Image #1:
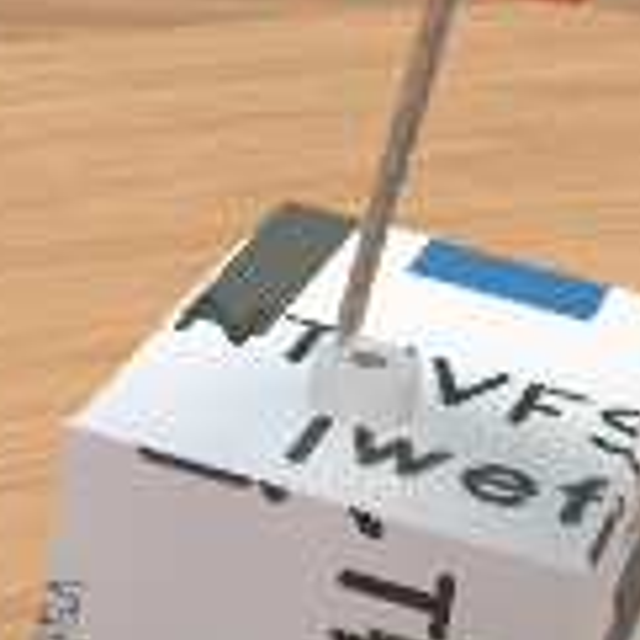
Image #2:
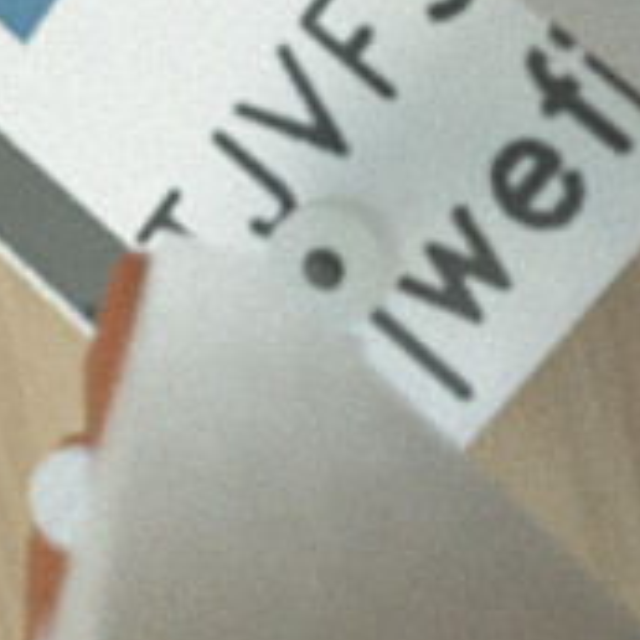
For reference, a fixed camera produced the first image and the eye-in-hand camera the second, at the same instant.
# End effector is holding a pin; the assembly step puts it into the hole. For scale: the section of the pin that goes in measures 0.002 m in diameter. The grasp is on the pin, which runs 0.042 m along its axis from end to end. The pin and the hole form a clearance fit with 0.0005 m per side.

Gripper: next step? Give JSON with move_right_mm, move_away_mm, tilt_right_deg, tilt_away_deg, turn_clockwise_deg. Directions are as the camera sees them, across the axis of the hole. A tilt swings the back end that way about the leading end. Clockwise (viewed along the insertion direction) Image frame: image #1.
{"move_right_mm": 2.1, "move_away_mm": 4.5, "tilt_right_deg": -6, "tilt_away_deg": -3, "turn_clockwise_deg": 0}
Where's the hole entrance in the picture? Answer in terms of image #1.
(368, 359)
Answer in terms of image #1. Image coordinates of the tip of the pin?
(337, 360)
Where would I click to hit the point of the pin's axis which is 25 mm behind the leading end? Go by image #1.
(434, 29)
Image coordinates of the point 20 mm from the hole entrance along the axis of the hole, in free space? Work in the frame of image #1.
(414, 99)
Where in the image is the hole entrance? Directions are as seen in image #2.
(323, 269)
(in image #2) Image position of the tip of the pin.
(365, 341)
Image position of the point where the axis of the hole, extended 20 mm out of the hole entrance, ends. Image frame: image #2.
(203, 361)
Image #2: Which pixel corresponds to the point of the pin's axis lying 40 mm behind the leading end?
(91, 490)
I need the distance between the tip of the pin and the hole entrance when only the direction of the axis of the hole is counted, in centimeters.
0.16 cm
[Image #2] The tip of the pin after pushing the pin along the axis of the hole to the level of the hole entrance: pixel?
(373, 334)
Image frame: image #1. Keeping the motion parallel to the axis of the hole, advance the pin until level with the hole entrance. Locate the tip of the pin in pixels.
(334, 380)
